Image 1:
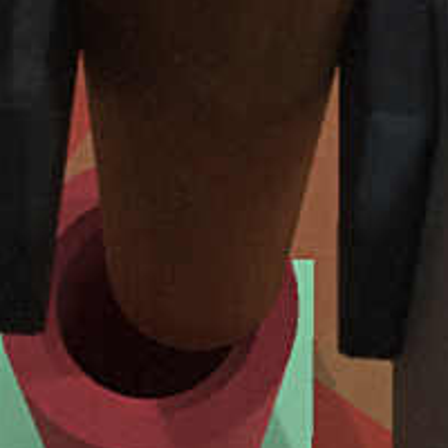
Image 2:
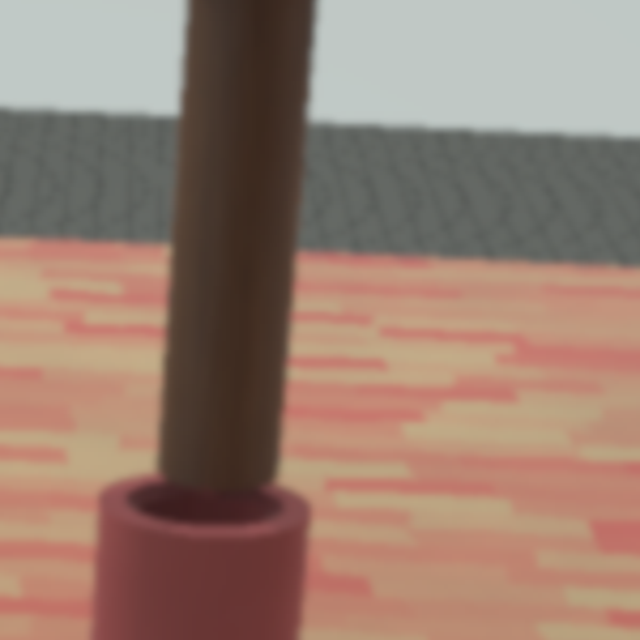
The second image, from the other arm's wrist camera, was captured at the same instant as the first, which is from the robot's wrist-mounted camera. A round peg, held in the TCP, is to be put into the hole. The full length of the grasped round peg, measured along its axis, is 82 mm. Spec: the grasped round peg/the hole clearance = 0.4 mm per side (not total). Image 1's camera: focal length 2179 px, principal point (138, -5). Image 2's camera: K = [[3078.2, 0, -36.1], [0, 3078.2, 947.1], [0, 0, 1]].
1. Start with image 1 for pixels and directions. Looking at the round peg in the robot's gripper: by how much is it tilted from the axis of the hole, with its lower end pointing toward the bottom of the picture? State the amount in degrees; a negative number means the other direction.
0
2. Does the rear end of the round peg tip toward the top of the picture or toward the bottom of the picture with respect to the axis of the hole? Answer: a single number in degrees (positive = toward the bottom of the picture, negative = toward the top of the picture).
0
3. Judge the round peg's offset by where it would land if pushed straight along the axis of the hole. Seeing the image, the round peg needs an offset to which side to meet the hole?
The left
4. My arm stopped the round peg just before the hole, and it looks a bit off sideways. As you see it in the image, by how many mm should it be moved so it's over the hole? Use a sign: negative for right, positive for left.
+2.9 mm
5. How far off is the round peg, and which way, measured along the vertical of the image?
2.1 mm toward the top
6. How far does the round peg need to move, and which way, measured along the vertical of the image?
2.1 mm toward the bottom
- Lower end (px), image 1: (196, 262)
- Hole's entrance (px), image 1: (148, 302)
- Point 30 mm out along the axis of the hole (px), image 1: (144, 184)
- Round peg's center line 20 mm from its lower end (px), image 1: (201, 182)
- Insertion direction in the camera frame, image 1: [0.01, 0.33, 0.95]
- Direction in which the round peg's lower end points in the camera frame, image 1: [0.01, 0.33, 0.95]
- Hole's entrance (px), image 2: (204, 502)
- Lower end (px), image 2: (217, 471)
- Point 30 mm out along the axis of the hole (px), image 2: (229, 154)
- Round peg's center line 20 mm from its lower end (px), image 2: (234, 244)
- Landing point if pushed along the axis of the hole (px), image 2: (216, 491)
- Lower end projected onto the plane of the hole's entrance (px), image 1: (195, 268)
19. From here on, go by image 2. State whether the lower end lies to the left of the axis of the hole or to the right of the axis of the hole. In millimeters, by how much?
Right, 0.9 mm
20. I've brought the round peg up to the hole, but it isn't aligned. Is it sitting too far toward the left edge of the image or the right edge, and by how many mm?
The right edge, 0.9 mm
